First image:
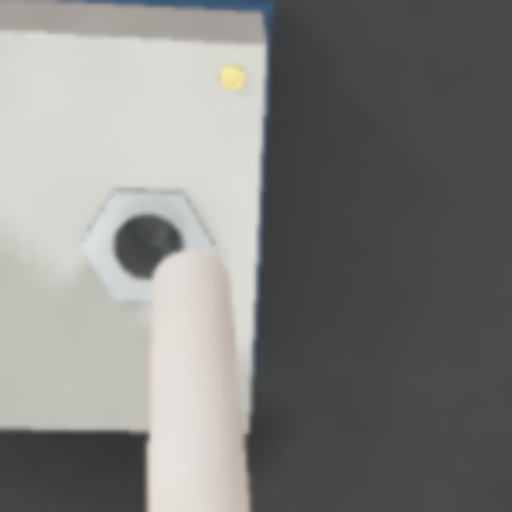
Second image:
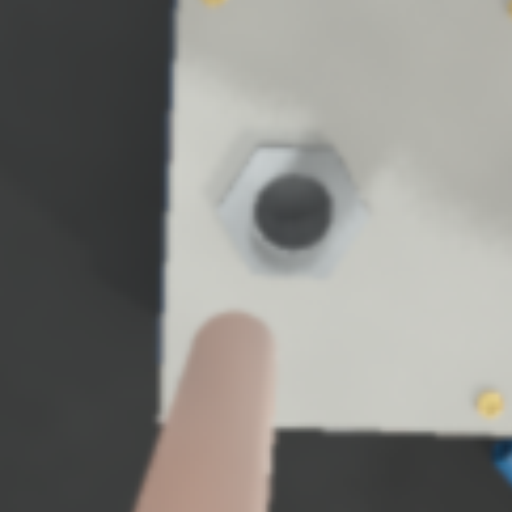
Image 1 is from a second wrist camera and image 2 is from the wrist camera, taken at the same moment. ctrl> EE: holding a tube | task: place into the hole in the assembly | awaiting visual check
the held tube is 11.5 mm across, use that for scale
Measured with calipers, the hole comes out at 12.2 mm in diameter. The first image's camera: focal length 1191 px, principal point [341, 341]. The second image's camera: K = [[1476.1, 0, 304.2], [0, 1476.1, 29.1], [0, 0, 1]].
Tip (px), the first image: [191, 283]
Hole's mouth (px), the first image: [148, 248]
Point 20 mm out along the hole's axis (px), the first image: [141, 294]
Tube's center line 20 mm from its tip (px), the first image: [194, 364]
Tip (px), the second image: [234, 355]
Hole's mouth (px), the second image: [293, 213]
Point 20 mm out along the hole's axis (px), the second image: [297, 255]
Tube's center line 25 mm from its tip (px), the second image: [223, 406]
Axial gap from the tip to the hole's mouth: 35 mm
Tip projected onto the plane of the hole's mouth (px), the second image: [237, 266]
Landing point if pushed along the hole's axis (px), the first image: [196, 203]

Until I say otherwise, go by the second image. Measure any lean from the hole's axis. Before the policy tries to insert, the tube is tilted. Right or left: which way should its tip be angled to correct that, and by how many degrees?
Left, 2 degrees

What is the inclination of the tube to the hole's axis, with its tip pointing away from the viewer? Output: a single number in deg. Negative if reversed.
9

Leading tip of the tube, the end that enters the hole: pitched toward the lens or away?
Away

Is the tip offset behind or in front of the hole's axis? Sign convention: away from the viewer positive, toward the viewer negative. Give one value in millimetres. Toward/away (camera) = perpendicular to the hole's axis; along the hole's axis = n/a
8

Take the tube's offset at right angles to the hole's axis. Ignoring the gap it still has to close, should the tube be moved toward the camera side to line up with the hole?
Yes

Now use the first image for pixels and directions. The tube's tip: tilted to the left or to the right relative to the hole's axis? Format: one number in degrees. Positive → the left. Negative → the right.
3
